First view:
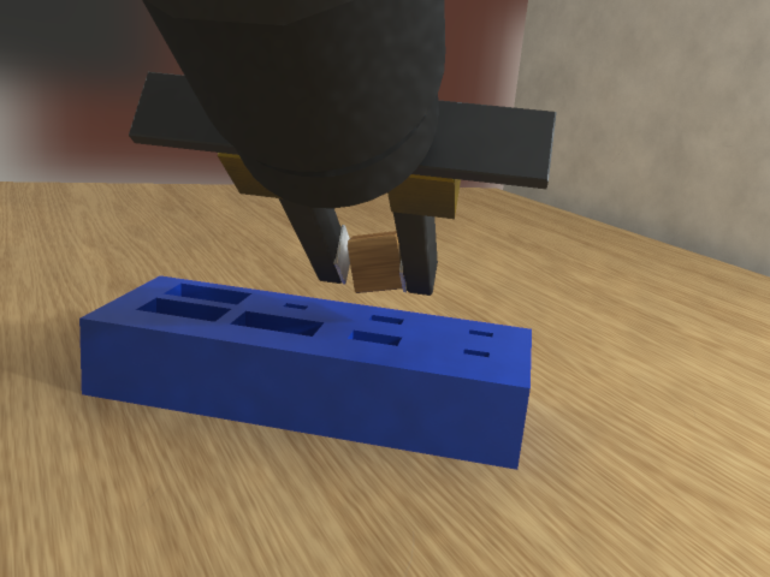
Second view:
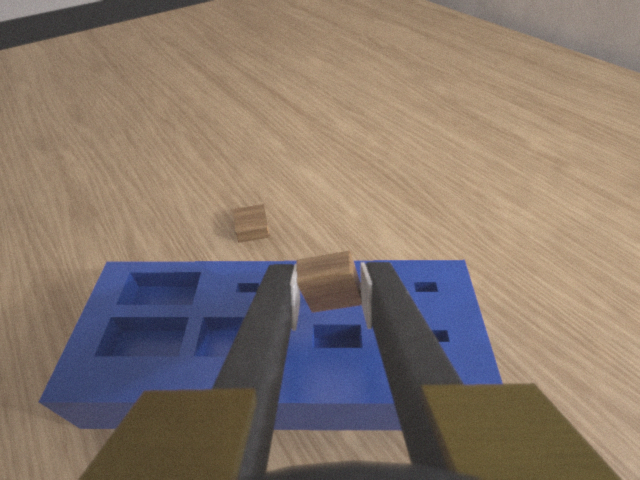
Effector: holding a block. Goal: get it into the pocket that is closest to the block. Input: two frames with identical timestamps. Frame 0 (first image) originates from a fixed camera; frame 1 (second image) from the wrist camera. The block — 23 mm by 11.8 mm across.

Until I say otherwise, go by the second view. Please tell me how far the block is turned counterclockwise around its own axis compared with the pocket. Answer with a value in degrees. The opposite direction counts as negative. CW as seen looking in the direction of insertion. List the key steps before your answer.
Across its lower end, its midline runs from (313, 302) to (360, 294)
Matched to the pocket, that would run from (313, 301) to (360, 295)
So it's rolled about 1° counterclockwise
So: +1
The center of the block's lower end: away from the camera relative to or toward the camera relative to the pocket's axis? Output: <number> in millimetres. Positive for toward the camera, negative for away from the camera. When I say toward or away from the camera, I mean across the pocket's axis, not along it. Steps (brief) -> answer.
The second view: lower end at (336, 298), pocket at (337, 335)
The first view: lower end at (381, 288), pocket at (375, 337)
Let g be the gap along the axis, d the offset away from the second view's camera, and s the offset to the right in the second view
s ≈ -0.5 mm
In the second view it looks 16.4 mm out along the axis: 0.47 g + 0.88 d = 16.4
In the first view it looks 23.4 mm out along the axis: 0.94 g + 0.34 d - 0.07 s = 23.4
Solving: g = 22.5 mm, d = 6.6 mm
So: -6.6
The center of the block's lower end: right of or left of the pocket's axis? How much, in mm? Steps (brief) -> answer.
Lower end at (336, 298), pocket at (337, 335)
Gap along the axis ≈ 22.6 mm
Pushed straight in, it lands at (336, 323)
Its miss has a component of 1.0 px left
Scale that way ≈ 2.04 px/mm
Offset = 1.0 / 2.04 = 0.5 mm
So: Left, 0.5 mm
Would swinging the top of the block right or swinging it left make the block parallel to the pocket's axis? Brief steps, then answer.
Lower end at (336, 298)
20 mm back along its center line: (325, 272)
If it were straight, that would be at (337, 271)
The difference has a component of 11.3 px left
At about 2.41 px/mm, that's 11.3 / 2.41 = 4.7 mm
Its top leans asin(4.7 / 20) = 14° that way, so its lower end points right
So: Right
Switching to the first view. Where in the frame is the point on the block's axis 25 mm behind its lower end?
(373, 235)
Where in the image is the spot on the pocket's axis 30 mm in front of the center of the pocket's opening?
(380, 276)
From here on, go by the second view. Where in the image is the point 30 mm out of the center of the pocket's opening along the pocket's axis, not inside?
(337, 301)
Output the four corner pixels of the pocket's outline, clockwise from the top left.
(313, 324), (361, 324), (362, 347), (312, 347)
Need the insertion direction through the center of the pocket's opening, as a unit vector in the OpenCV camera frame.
[0.02, 0.67, 0.74]
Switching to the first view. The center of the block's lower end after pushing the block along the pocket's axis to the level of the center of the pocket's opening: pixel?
(377, 333)
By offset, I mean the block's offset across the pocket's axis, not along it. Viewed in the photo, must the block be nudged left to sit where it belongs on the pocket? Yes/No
Yes
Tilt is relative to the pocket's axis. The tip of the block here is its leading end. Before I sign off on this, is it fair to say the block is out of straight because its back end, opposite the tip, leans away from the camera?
Yes
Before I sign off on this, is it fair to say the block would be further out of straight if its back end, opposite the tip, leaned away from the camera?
Yes
